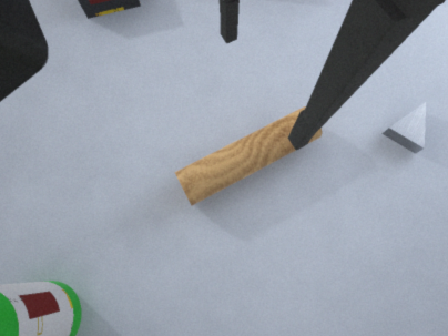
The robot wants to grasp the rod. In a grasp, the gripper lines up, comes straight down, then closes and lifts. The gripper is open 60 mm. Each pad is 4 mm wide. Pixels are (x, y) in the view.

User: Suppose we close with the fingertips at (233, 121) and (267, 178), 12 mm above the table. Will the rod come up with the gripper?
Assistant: Yes
